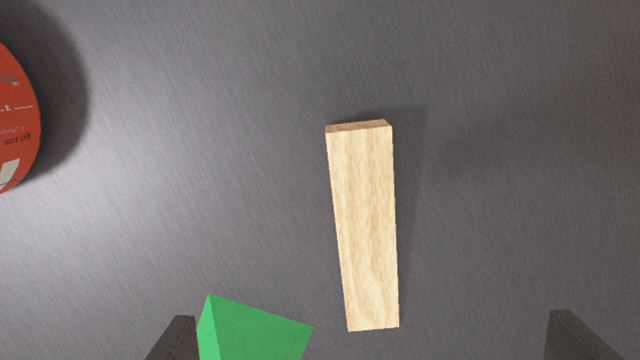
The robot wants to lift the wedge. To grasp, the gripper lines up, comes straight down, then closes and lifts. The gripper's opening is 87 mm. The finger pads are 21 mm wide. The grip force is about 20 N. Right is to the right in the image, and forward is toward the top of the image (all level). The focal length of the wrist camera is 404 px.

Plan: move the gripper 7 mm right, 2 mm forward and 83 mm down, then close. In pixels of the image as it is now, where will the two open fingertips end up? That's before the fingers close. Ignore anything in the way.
(269, 222) and (464, 218)

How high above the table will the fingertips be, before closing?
13 mm

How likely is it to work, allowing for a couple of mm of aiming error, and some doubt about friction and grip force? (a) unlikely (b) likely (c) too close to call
c
